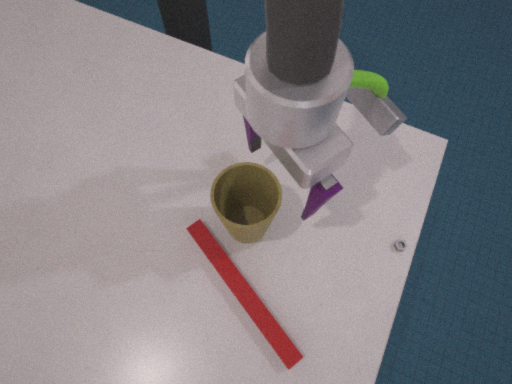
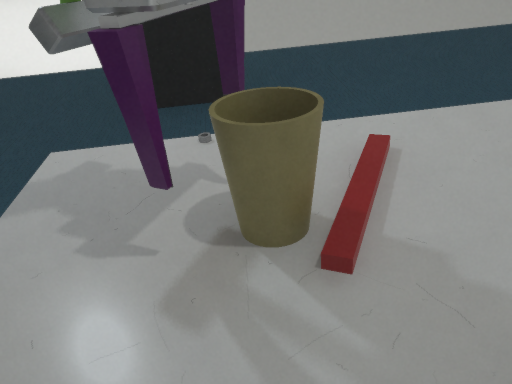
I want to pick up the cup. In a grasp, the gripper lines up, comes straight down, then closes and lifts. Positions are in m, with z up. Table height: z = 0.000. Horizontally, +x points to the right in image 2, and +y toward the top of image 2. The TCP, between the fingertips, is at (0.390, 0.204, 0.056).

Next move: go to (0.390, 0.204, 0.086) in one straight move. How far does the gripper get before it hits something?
All the way
